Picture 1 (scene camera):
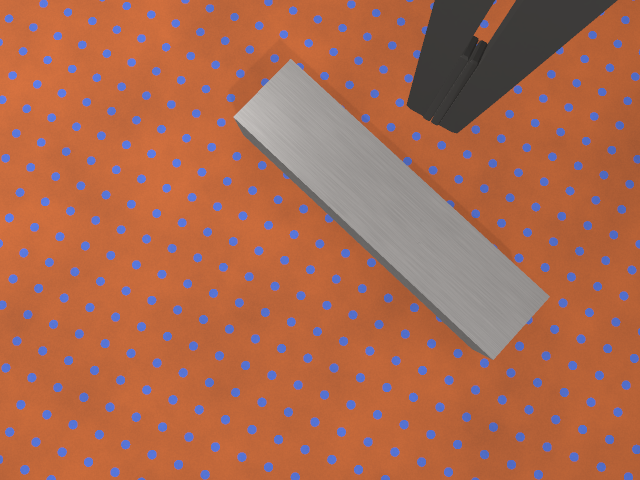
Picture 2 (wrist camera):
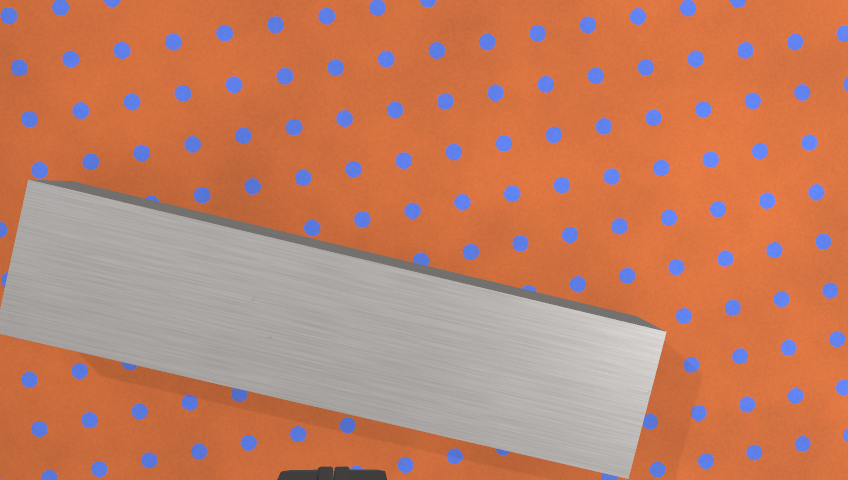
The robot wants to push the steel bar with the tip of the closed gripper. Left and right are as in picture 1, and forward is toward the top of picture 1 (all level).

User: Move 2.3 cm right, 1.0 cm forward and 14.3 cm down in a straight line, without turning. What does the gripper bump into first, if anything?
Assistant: The steel bar
